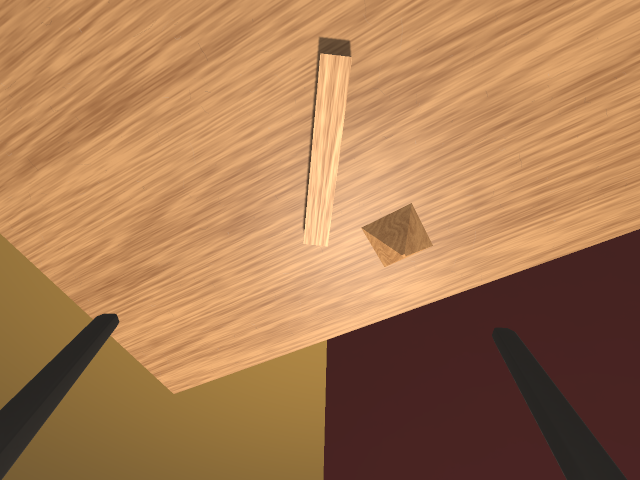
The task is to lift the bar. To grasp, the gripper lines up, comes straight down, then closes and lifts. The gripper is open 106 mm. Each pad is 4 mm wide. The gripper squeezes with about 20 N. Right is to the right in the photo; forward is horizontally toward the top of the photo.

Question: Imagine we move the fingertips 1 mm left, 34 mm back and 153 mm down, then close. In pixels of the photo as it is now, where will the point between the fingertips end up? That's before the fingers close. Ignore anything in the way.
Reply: (319, 211)

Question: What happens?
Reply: It's held firmly, and lifts cleanly.

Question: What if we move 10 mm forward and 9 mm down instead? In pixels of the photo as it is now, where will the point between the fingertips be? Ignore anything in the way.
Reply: (303, 278)

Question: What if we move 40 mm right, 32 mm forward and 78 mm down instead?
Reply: (407, 145)
